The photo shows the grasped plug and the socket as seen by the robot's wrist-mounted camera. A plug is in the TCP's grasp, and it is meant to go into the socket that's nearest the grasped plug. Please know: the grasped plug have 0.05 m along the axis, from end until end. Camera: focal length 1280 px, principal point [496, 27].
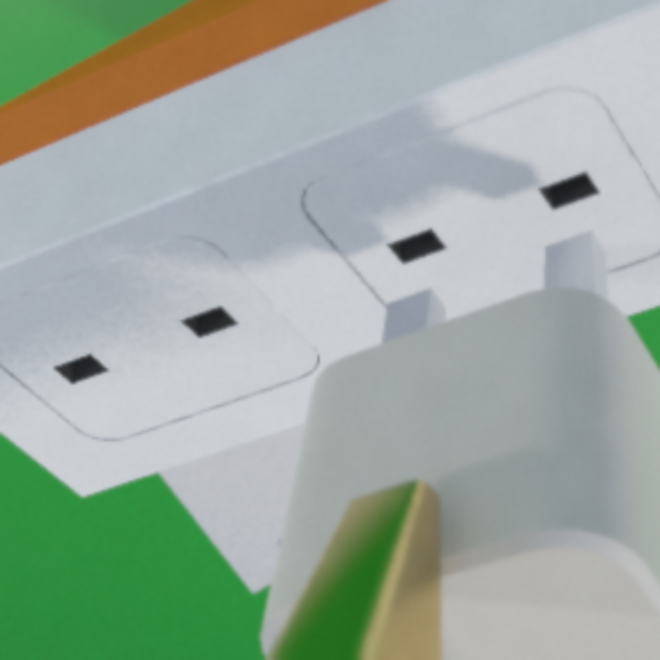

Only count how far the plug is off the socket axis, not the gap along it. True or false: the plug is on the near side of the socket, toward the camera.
False
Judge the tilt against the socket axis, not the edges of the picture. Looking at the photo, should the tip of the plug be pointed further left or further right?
It should be pointed further left.
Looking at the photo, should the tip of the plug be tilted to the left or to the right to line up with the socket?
To the left.
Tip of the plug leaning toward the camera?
No
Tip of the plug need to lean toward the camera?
Yes
